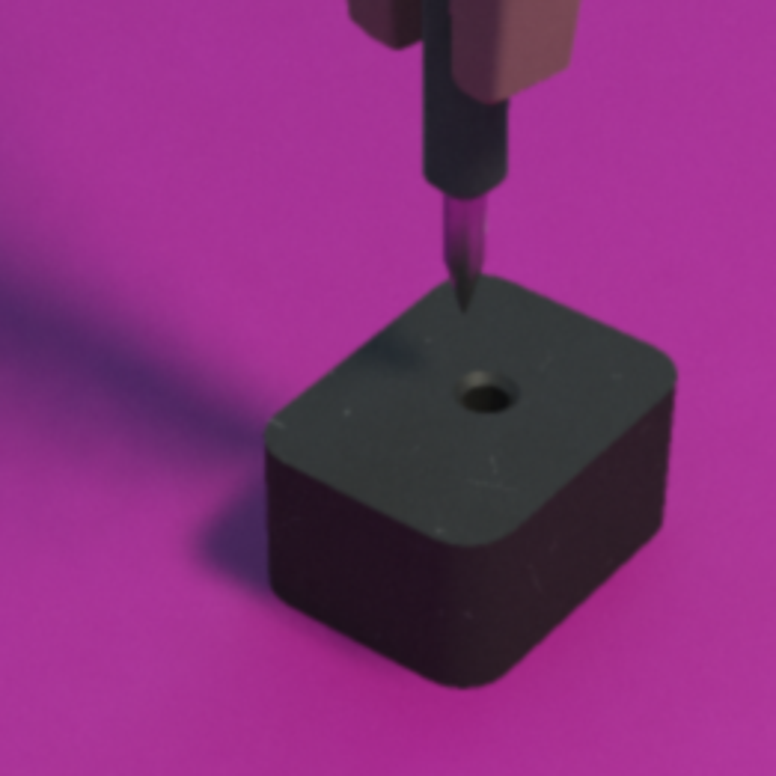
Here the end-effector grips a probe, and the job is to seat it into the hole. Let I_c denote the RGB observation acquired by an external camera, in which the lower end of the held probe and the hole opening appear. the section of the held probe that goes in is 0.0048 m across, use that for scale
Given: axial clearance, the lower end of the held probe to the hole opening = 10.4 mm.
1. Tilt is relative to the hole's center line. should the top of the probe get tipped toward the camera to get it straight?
yes

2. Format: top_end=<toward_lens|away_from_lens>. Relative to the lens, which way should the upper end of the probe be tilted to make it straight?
top_end=toward_lens

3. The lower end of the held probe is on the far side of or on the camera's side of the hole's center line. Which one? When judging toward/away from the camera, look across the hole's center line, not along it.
far side

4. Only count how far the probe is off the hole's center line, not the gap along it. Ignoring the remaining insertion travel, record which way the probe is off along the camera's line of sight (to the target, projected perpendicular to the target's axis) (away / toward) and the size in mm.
Away, 1.0 mm

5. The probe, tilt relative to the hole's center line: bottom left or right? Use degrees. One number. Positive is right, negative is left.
1

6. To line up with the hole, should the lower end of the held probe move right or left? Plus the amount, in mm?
right, 2.8 mm

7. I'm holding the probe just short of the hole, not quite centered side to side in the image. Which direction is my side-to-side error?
Leftward.

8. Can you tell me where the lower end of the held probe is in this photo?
[464, 311]

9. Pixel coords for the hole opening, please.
[486, 392]

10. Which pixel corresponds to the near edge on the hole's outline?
[486, 407]

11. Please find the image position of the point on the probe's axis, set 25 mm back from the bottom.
[465, 111]

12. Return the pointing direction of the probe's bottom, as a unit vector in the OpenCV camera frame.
[0.02, 0.71, 0.70]

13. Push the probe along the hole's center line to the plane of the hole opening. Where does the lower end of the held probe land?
[462, 385]

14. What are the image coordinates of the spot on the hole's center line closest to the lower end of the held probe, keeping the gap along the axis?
[489, 317]
